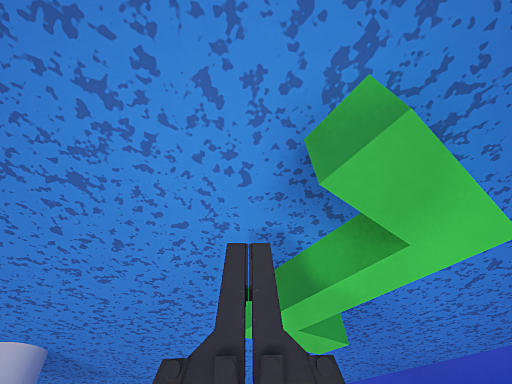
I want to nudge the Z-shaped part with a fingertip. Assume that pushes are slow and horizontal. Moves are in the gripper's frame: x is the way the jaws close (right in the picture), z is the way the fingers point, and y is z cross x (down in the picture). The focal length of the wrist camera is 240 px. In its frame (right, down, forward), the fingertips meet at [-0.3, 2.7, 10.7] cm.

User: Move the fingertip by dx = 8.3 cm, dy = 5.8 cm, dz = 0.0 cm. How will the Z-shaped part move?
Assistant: It slides along with almost no turn.

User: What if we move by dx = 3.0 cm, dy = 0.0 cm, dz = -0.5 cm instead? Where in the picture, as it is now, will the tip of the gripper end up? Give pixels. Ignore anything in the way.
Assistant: [318, 261]

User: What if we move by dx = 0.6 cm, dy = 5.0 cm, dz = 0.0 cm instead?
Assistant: [258, 301]

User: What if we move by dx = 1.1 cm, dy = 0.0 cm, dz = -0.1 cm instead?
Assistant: [272, 255]

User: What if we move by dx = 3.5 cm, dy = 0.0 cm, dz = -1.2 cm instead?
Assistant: [332, 277]
